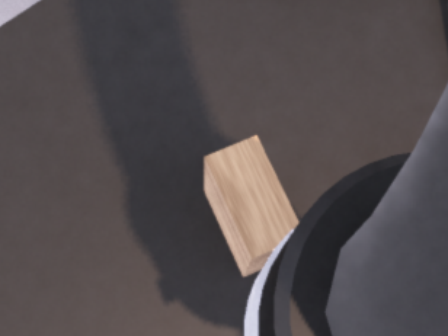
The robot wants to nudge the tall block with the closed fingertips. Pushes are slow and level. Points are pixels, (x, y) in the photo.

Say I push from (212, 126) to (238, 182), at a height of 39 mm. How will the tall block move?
It slides along with almost no turn.

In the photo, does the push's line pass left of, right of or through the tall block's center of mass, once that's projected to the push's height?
Through it

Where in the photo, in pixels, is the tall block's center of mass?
(249, 211)

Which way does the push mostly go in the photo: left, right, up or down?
down
